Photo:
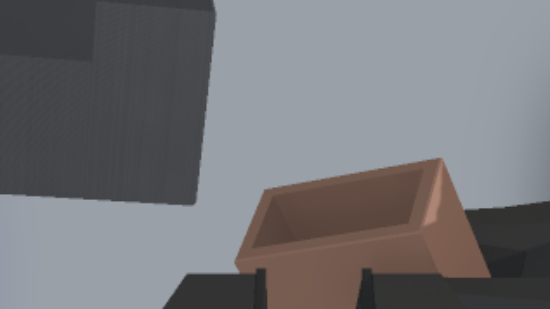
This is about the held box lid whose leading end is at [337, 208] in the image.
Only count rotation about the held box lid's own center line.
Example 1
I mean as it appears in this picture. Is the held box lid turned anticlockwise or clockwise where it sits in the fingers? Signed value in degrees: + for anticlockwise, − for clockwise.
-23.2
